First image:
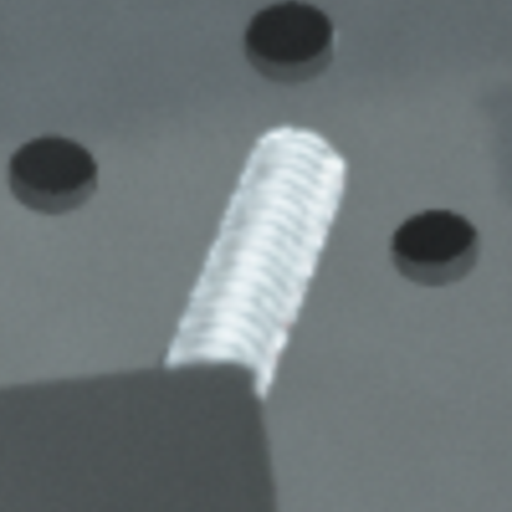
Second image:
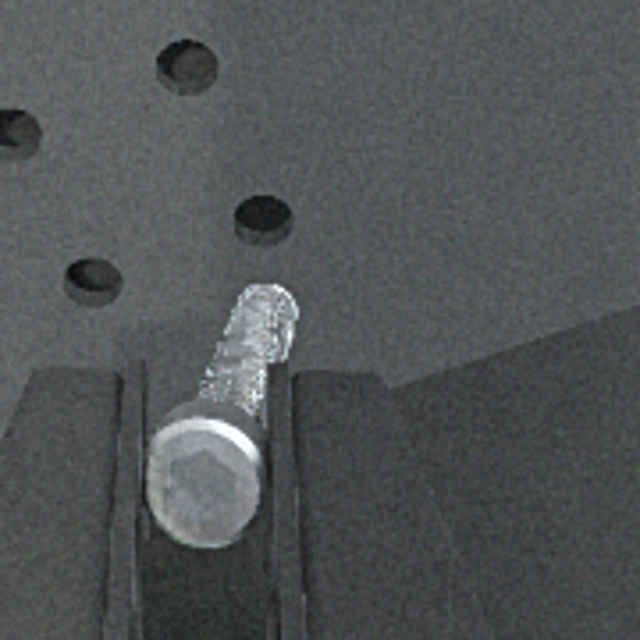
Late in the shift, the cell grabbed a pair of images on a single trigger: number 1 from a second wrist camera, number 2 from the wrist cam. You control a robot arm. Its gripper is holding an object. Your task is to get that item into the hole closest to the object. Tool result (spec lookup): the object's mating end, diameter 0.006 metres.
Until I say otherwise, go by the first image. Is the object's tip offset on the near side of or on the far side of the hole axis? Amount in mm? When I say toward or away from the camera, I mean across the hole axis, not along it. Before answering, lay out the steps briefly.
The first image: tip at (300, 163), hole at (290, 42)
The second image: tip at (267, 312), hole at (262, 221)
Let g be the gap along the axis, d the offset away from the first image's camera, and s the offset to the right in the first image
s ≈ -0.1 mm
In the first image it looks 7.5 mm out along the axis: 0.48 g + 0.88 d = 7.5
In the second image it looks 8.5 mm out along the axis: 0.55 g - 0.09 d + 0.83 s = 8.5
Solving: g = 15.6 mm, d = 0.0 mm
So: 0.0 mm

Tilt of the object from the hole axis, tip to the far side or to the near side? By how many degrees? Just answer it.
10° to the near side

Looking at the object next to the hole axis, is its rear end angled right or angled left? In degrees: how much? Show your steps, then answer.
Tip at (300, 163)
10 mm back along its center line: (256, 274)
If it were straight, that would be at (309, 253)
The difference has a component of 55.2 px left
At about 17.1 px/mm, that's 55.2 / 17.1 = 3.2 mm
Its rear end leans asin(3.2 / 10) = 19° that way, so its tip points right
So: 19° left
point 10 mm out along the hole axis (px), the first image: (297, 117)
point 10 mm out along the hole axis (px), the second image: (265, 278)
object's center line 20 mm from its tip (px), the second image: (240, 383)
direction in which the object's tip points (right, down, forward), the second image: [0.17, -0.05, 0.98]
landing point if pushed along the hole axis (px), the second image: (262, 220)
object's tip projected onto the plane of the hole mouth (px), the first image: (289, 43)
